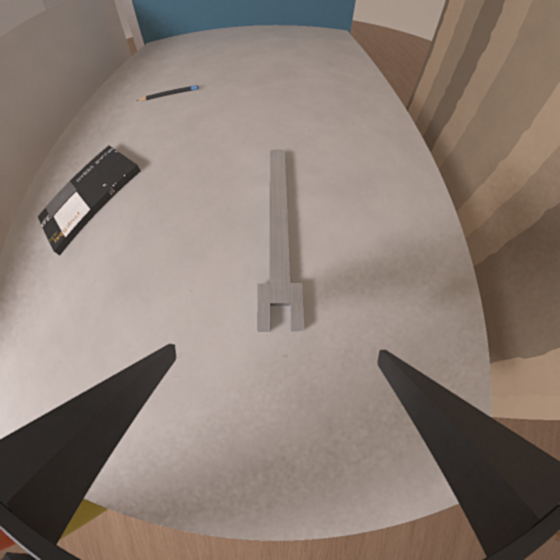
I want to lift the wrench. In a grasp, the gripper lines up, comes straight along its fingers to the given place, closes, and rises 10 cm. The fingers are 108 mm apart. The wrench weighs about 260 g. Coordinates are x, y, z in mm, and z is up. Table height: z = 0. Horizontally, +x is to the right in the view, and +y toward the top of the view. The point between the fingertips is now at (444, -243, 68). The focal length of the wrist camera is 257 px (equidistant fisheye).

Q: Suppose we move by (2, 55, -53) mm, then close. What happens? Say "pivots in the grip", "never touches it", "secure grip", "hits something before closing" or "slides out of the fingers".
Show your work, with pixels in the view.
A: Open fingertips: (211, 286) and (349, 290)
Their height above the table: 15 mm
Way in: clear.
Between the pads: nothing. They close 3 mm short of it.
Answer: never touches it

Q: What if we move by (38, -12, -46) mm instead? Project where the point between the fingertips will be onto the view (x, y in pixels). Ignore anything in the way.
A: (332, 377)

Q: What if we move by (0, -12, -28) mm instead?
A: (276, 379)
